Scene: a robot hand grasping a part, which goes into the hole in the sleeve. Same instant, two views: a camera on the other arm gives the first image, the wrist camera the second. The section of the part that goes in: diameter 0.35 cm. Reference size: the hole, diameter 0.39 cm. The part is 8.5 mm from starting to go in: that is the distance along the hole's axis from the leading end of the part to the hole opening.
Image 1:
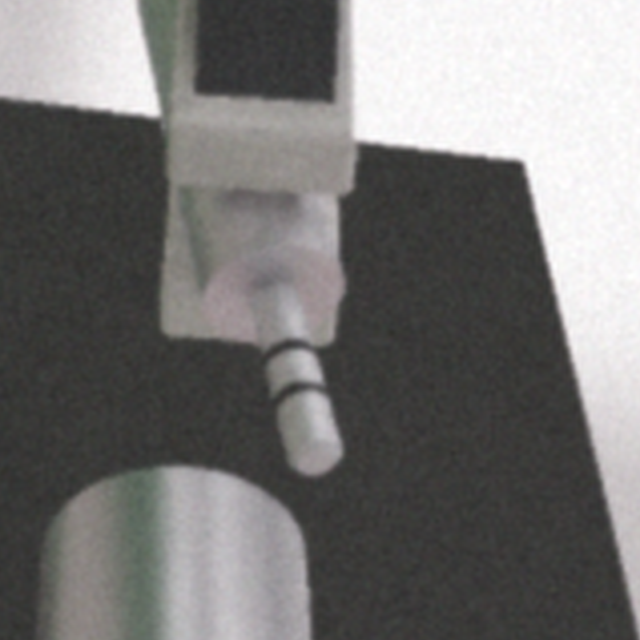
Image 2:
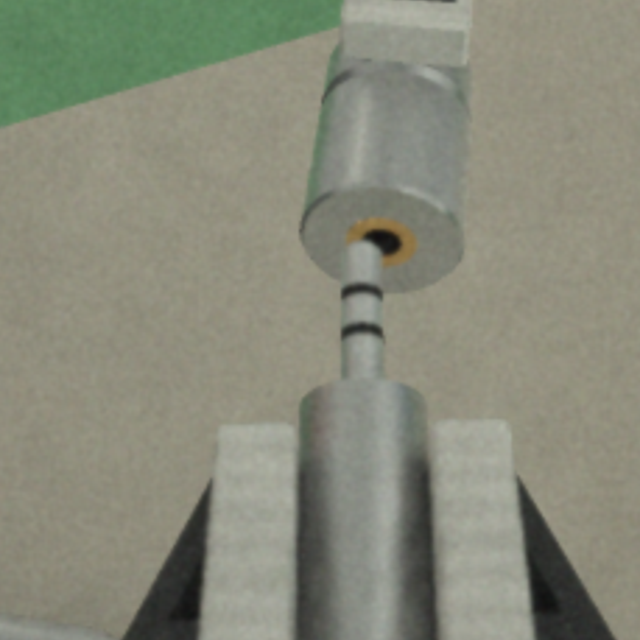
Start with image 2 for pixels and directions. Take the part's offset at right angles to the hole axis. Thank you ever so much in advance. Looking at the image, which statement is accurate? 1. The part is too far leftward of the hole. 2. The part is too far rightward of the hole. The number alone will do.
1

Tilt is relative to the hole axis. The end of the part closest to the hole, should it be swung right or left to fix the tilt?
It should be swung right.

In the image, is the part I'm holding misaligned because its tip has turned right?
No

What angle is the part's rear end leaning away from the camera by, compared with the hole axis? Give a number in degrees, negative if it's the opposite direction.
9

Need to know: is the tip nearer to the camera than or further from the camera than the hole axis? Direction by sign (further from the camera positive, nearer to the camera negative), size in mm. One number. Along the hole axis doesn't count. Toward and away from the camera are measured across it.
-9.1
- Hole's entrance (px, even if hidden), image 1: (173, 554)
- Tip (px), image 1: (316, 462)
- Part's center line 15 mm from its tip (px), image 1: (270, 284)
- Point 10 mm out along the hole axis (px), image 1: (172, 430)
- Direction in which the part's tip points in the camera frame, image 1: [0.16, 0.60, -0.78]
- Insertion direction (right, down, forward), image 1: [0.00, 0.52, -0.86]
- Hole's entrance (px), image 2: (381, 242)
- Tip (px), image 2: (360, 248)
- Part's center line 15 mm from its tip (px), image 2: (363, 419)
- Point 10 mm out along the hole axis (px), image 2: (371, 331)
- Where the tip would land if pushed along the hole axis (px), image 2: (370, 174)
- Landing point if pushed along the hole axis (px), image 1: (325, 569)
